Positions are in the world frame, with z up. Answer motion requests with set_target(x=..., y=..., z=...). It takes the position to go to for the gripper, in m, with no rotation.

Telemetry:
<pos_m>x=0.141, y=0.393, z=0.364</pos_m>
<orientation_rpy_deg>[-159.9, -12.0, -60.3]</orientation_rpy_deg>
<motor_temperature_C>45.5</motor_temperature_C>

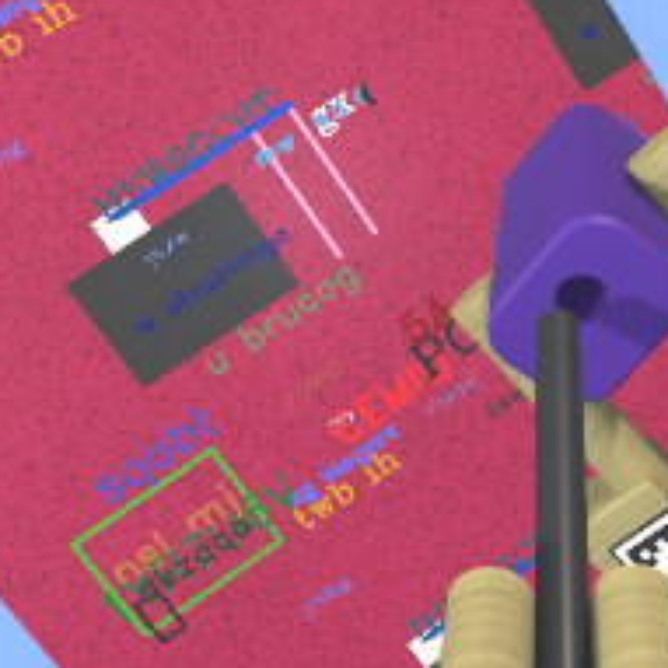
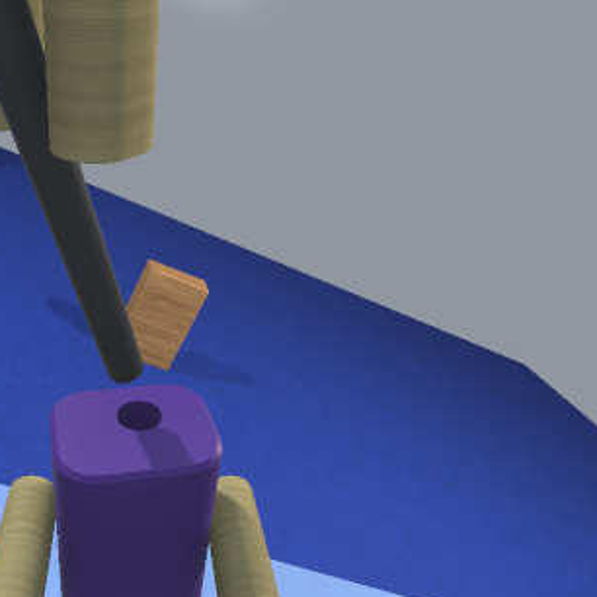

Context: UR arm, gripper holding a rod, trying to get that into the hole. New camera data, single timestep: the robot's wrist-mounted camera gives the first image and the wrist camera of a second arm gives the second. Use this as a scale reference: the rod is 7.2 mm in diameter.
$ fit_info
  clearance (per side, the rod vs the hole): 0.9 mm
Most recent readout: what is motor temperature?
45.5 C
